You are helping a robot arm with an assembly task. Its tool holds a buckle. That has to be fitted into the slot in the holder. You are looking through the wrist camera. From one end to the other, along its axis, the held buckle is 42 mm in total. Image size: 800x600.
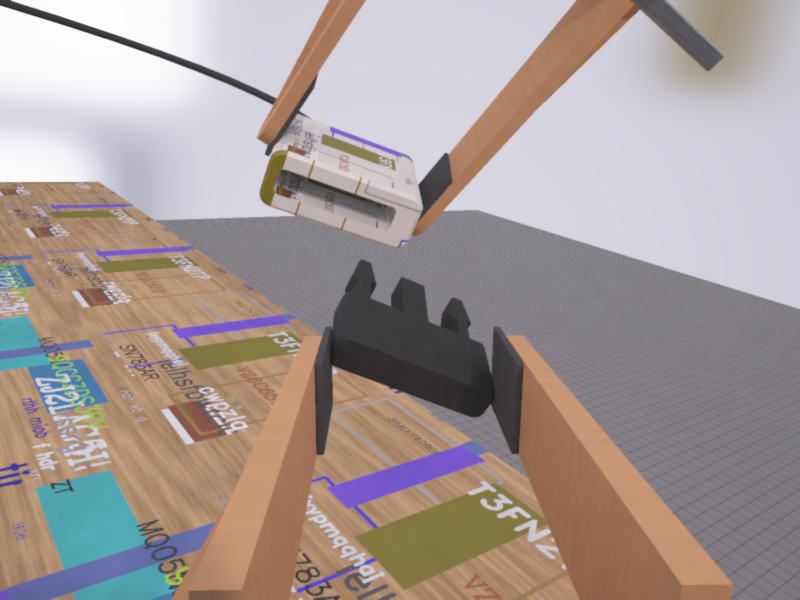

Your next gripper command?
Roll the buckle 4° anticlockwise, as seen from its back end. Shift the buckle 19.9 mm to the left and 16.7 mm nearer to the camera. Then push it straight in.
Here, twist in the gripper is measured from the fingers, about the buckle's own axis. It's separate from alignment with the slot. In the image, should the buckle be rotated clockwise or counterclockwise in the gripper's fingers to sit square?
counterclockwise
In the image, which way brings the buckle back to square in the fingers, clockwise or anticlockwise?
anticlockwise
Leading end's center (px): [407, 289]
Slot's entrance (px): [335, 200]
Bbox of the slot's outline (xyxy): [272, 167, 397, 232]
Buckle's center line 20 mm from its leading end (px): [410, 327]
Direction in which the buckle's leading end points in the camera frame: [-0.02, -0.50, 0.87]
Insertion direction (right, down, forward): [-0.05, -0.52, 0.86]
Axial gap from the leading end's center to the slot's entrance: 26.5 mm
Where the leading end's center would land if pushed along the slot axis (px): [402, 247]
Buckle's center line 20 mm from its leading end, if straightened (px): [412, 329]
